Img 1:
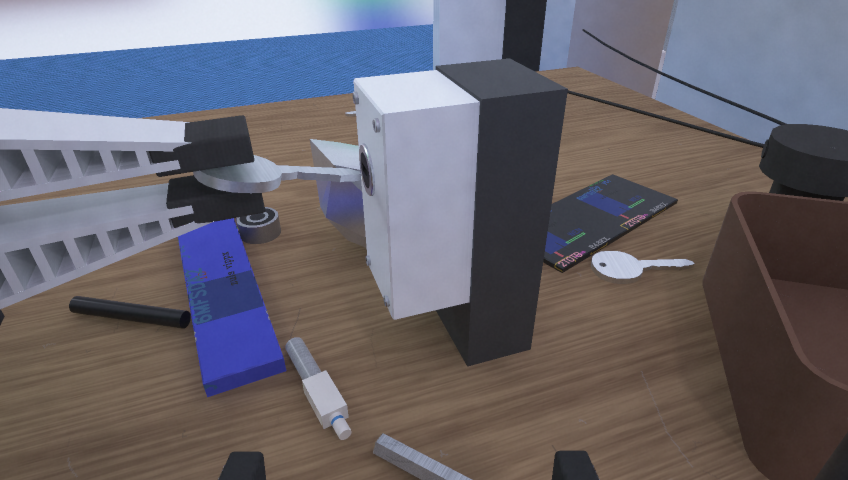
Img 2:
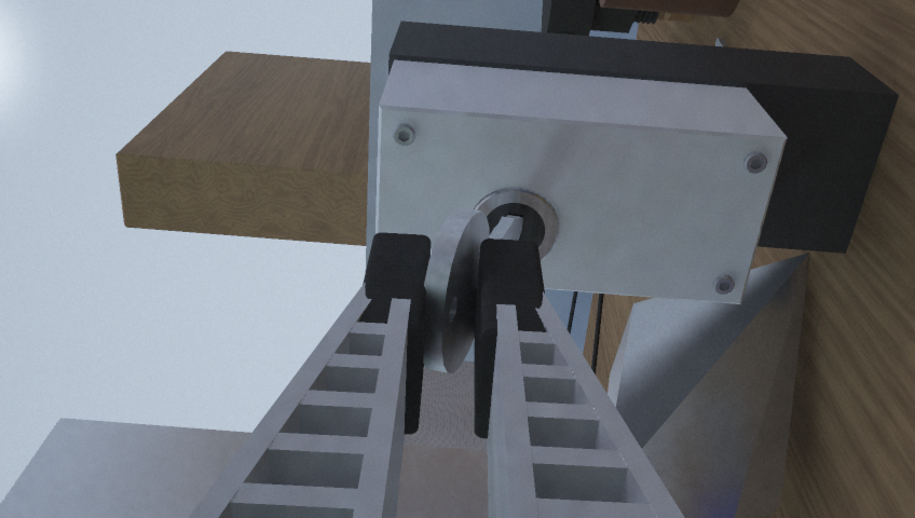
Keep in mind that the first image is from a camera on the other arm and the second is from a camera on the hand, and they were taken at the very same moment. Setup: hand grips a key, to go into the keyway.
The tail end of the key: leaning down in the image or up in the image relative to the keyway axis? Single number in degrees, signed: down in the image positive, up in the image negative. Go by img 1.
-10
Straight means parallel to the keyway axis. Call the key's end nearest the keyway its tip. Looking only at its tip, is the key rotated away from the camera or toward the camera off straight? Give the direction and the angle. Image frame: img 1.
Away from the camera, 16°
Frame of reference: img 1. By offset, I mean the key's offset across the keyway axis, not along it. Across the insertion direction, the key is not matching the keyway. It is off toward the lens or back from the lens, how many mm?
Toward the lens, 3.1 mm.
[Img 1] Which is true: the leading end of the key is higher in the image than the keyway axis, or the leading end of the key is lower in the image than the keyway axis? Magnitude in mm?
lower, 1.8 mm
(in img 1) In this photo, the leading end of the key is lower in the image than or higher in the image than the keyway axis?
lower
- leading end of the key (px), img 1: (359, 175)
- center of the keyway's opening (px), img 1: (365, 170)
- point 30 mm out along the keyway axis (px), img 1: (283, 182)
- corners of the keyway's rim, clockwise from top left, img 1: (362, 162), (367, 170), (367, 178), (362, 169)
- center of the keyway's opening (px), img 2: (513, 231)
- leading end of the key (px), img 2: (516, 222)
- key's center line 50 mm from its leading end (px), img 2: (444, 304)
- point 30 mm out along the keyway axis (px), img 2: (517, 305)
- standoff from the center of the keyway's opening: 2.8 mm
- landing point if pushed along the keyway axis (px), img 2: (516, 216)
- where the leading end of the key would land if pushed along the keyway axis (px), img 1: (367, 174)
